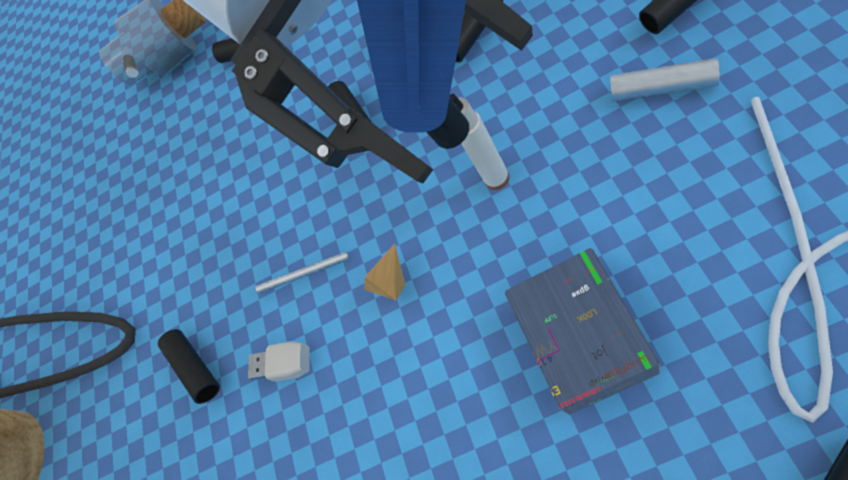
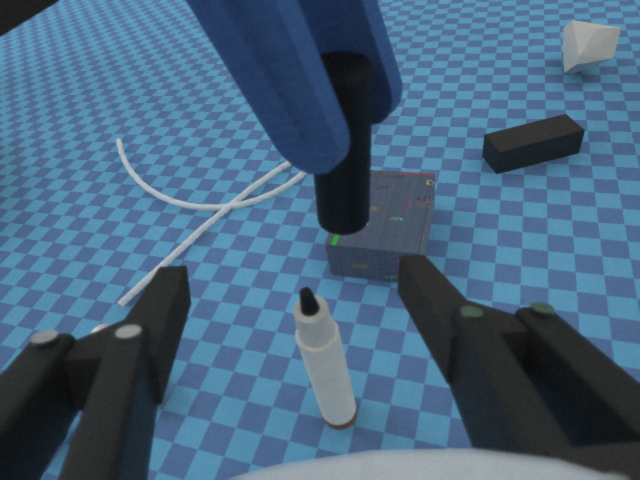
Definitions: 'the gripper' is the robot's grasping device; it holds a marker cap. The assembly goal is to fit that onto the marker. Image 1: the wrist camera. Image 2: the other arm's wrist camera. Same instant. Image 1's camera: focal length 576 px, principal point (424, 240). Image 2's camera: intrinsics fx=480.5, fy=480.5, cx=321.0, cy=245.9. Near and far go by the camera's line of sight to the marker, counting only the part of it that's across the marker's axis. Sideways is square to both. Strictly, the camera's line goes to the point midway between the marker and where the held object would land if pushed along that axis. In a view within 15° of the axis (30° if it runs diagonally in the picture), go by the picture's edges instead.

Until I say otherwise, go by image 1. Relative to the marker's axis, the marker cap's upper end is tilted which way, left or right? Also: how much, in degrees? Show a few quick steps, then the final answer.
Leading end at (452, 132)
10 mm back along its center line: (440, 117)
If it were straight, that would be at (443, 116)
The difference has a component of 3.1 px left
At about 2.92 px/mm, that's 3.1 / 2.92 = 1.1 mm
Its upper end leans asin(1.1 / 10) = 6° that way, so its leading end points right
Final answer: Left, 6°
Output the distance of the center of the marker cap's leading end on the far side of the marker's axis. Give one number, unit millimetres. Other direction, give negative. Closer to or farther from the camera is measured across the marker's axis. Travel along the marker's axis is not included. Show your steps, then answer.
Image 1: leading end at (452, 132), marker at (451, 96)
Image 2: leading end at (343, 216), marker at (305, 291)
Let g be the gap along the axis, d the offset away from image 1's camera, and s the offset to the right in image 1
s ≈ -6.3 mm
In image 1 it looks -10.8 mm out along the axis: 0.66 g + 0.75 d + 0.02 s = -10.8
In image 2 it looks 16.4 mm out along the axis: 0.65 g - 0.67 d + 0.36 s = 16.4
Solving: g = 7.4 mm, d = -20.7 mm
Final answer: -20.7
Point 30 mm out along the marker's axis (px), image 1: (423, 45)
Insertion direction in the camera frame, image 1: [0.37, 0.37, 0.85]
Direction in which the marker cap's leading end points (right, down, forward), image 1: [0.47, 0.35, 0.81]
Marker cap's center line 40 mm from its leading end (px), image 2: (338, 79)
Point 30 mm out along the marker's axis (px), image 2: (280, 202)
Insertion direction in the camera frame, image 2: [0.15, 0.69, 0.71]
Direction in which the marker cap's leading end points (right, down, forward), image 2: [0.06, 0.65, 0.75]
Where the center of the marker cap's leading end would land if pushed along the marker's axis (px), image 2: (346, 236)
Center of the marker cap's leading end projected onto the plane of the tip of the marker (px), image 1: (458, 142)
